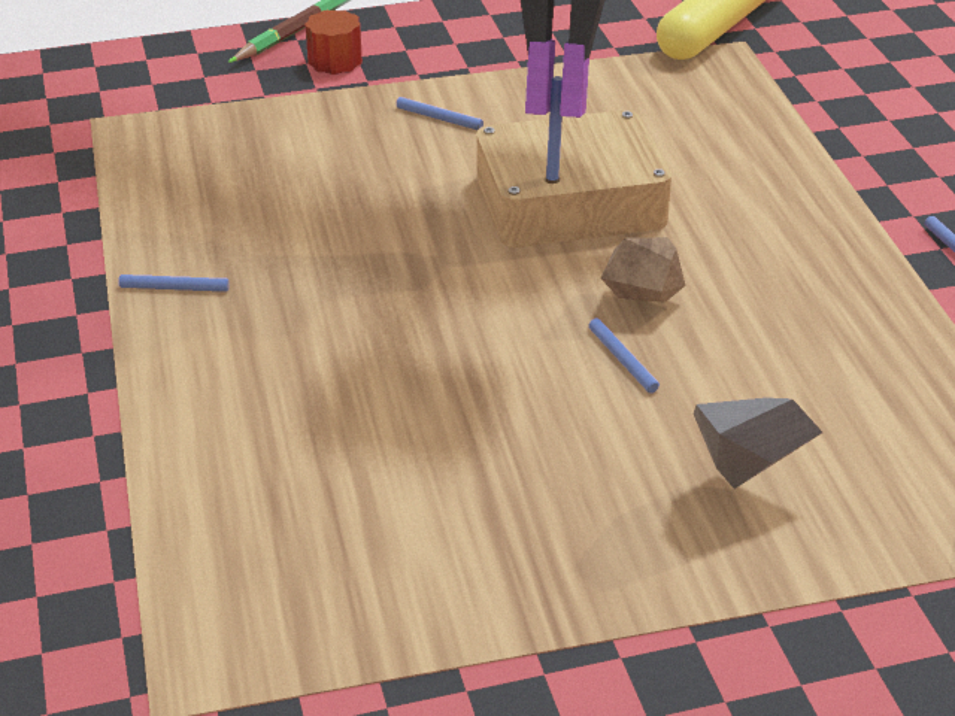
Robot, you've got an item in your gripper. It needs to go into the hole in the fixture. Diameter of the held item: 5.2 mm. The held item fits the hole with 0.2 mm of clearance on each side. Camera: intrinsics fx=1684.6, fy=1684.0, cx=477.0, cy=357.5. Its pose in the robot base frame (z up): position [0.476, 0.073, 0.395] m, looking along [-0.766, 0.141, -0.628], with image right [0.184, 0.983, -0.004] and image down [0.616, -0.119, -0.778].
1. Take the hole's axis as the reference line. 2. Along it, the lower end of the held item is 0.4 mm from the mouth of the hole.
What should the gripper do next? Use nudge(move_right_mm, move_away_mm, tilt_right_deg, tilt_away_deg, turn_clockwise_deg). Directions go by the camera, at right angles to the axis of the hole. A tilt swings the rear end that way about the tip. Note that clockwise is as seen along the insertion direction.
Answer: nudge(0.0, 0.0, -2, -8, 0)

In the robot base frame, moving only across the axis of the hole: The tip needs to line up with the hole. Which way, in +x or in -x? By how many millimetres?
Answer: 0 mm

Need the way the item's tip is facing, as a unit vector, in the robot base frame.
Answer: [0.12, -0.06, -0.99]

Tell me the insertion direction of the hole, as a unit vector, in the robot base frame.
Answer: [0.00, 0.00, -1.00]

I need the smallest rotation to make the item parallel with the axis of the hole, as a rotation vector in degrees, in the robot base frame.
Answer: [3, 7, 0]
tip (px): [552, 178]
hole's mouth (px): [552, 179]
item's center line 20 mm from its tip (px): [554, 132]
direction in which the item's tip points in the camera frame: [-0.03, 0.85, 0.52]
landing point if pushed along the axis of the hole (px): [552, 179]
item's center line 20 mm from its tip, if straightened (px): [553, 135]
